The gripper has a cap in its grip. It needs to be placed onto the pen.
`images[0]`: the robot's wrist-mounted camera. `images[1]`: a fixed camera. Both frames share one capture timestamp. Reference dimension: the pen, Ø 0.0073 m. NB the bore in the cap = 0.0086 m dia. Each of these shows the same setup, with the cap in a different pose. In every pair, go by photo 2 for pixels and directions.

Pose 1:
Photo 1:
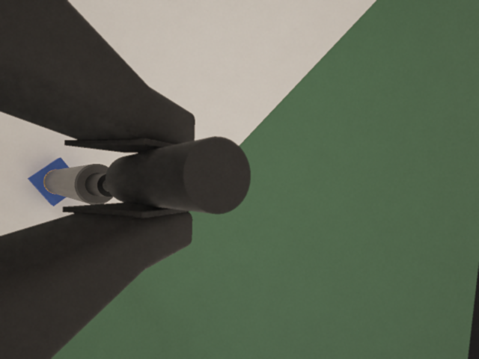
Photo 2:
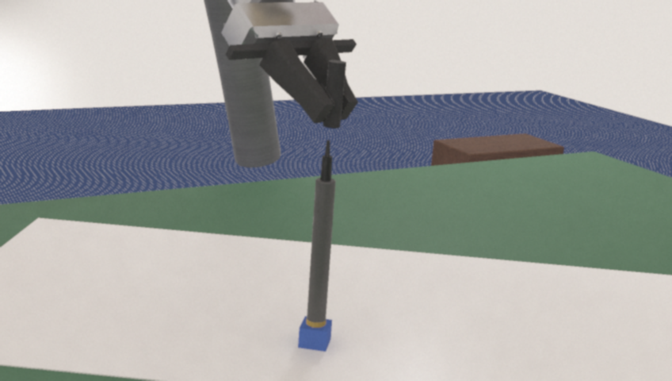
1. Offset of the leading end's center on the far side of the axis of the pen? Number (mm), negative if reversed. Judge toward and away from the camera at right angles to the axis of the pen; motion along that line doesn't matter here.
1.1

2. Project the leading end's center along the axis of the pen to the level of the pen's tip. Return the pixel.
[330, 140]

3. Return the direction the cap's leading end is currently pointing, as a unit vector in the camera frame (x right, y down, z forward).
[-0.09, 0.95, 0.29]

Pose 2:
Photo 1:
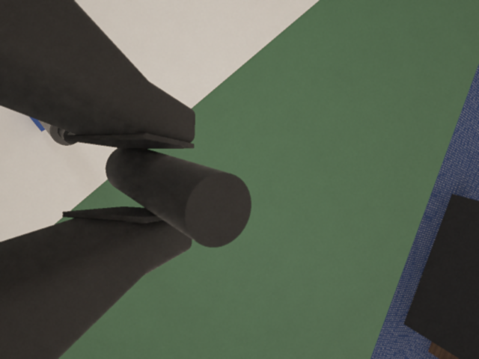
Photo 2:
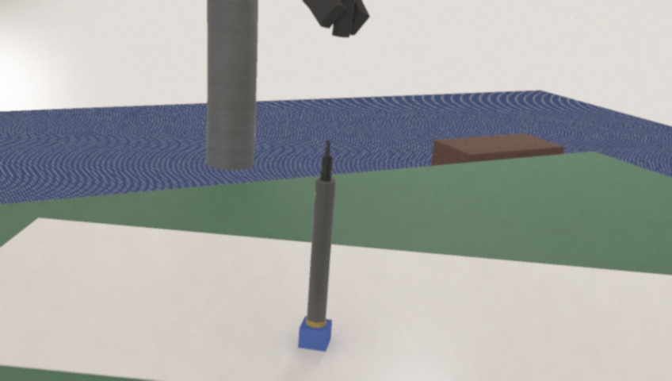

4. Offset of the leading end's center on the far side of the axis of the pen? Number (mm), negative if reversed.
0.9

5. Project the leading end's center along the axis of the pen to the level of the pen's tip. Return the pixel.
[333, 140]

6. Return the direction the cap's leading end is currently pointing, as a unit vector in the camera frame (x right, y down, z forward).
[-0.14, 0.95, 0.27]

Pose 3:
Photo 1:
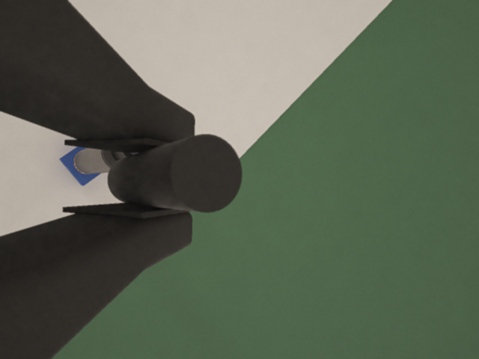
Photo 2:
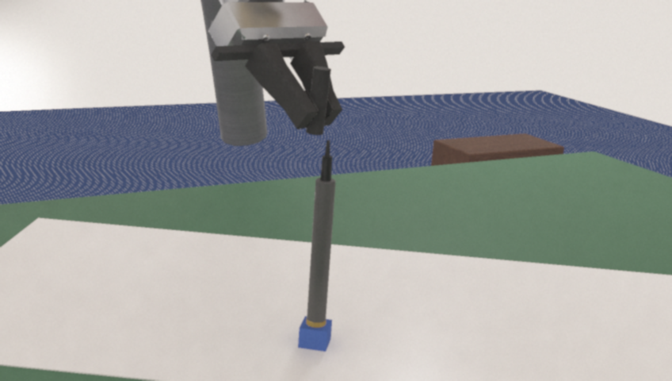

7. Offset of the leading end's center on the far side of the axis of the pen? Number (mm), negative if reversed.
-2.9

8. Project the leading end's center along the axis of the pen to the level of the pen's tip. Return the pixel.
[314, 140]

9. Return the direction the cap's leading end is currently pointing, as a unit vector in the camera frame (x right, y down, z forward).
[-0.12, 0.95, 0.30]

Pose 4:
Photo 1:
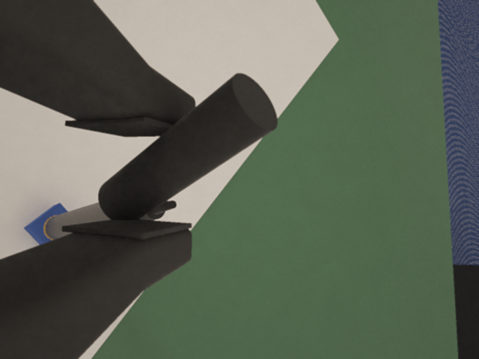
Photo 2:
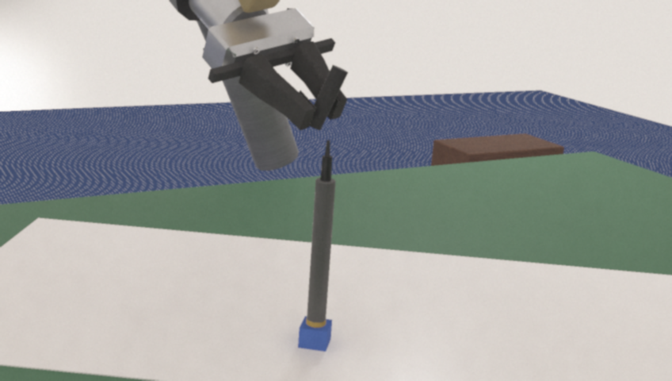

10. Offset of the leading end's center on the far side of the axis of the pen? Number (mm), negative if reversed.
12.4

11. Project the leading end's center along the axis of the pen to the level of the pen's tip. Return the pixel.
[312, 134]

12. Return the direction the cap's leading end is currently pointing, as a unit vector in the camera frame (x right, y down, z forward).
[-0.43, 0.88, 0.22]

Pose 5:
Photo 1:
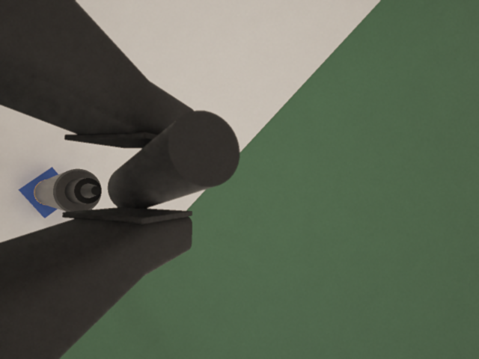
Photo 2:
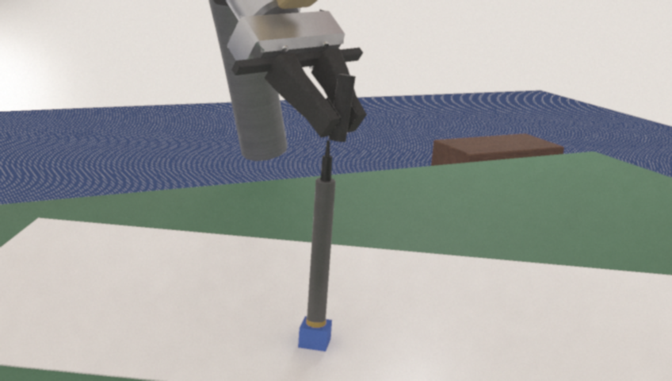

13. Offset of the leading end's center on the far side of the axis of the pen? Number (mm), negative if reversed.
-5.4

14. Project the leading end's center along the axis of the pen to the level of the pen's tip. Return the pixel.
[337, 142]

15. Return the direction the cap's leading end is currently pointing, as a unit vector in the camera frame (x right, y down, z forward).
[-0.15, 0.97, 0.19]
